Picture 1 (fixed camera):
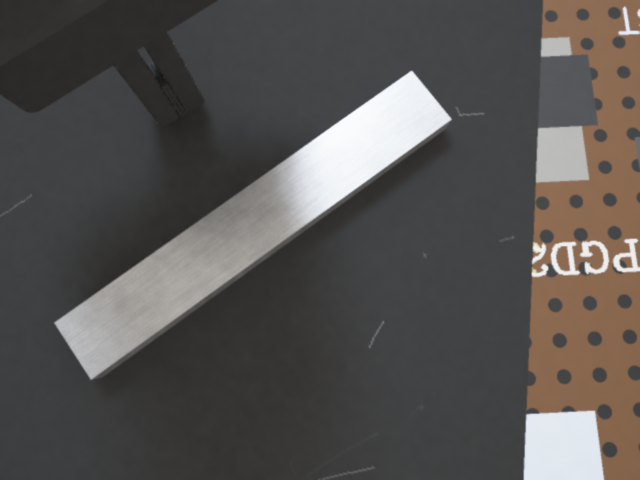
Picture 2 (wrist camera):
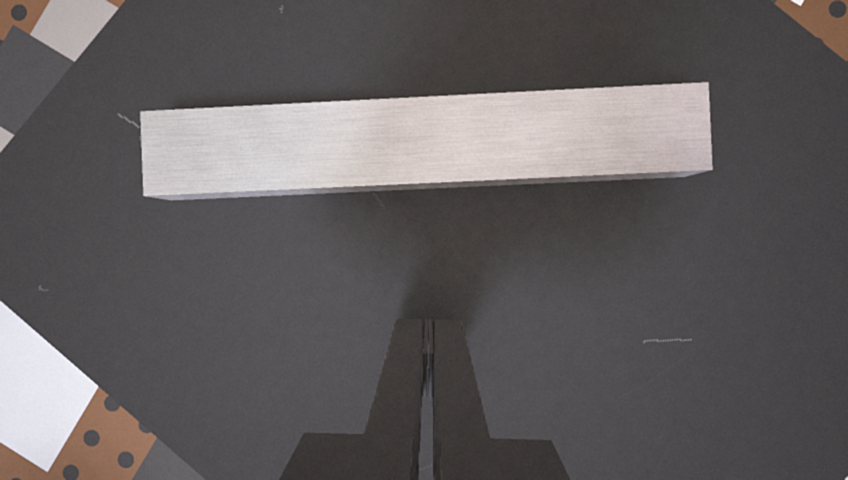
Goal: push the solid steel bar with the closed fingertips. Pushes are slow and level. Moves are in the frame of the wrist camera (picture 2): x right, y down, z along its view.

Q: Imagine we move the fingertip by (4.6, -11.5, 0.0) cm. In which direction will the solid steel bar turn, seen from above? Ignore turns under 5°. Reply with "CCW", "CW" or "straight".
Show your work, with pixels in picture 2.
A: The push goes from (428, 337) to (544, 47).
In picture 2, it goes mostly up.
The center of mass is at (421, 145).
The push's line passes right of the center of mass.
Pushing up, right of the center of mass, turns it counterclockwise.
Answer: CCW

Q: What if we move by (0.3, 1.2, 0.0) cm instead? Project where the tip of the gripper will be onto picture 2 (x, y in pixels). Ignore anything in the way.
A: (437, 366)

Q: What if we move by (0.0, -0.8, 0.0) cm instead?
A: (428, 317)
